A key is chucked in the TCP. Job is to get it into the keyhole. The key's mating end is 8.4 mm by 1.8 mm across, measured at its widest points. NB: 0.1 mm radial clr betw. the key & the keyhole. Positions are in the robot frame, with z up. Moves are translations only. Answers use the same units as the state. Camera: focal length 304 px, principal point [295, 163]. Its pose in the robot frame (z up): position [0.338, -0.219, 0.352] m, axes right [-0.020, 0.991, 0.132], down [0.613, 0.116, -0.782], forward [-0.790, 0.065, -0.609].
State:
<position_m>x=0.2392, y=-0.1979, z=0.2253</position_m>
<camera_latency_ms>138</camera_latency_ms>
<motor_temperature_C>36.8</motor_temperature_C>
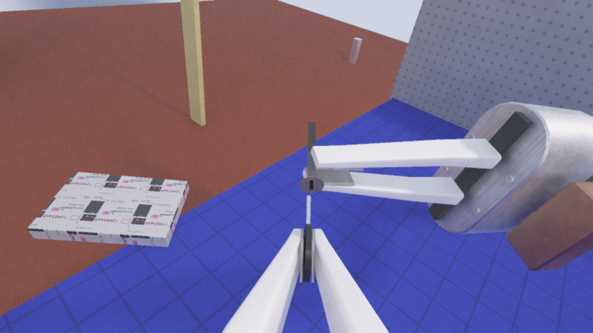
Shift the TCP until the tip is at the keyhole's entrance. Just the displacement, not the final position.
x=-0.0072, y=0.0015, z=0.0026
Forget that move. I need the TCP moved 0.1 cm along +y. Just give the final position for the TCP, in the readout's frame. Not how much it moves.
x=0.2392, y=-0.1969, z=0.2253
